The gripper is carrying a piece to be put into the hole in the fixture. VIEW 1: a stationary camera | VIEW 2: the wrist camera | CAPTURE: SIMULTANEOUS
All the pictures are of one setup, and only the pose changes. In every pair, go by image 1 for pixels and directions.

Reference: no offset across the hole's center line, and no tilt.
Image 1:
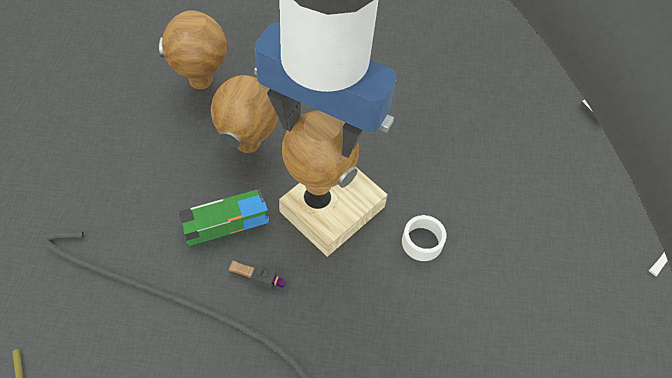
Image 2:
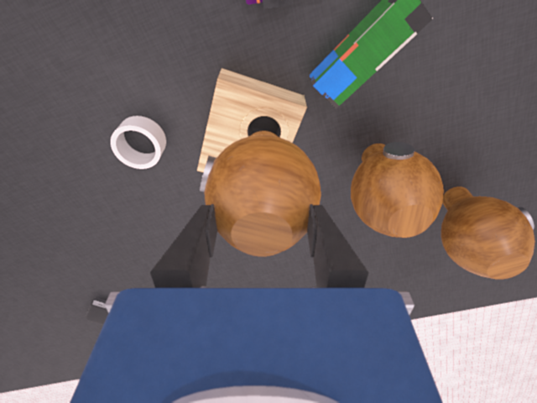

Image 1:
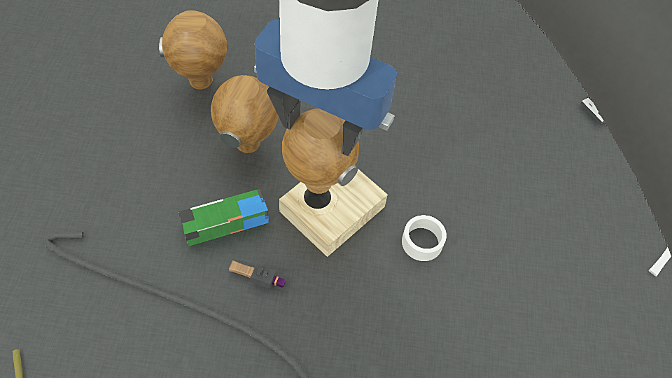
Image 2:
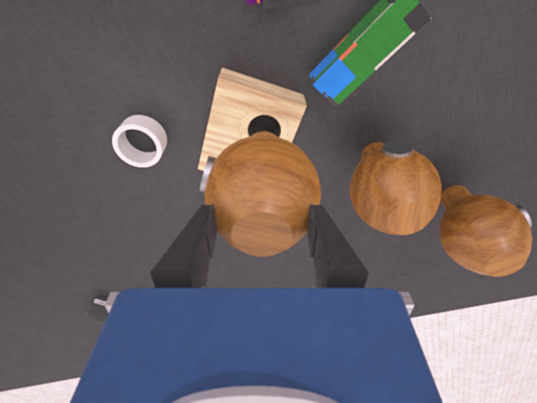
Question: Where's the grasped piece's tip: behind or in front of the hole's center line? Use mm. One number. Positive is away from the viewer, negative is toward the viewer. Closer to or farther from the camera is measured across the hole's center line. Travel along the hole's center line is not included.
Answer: 0.0
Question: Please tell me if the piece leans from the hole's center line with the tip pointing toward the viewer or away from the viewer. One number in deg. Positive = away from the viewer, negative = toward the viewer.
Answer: 0
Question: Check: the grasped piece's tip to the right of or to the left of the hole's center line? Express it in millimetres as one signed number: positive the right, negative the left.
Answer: 0.0
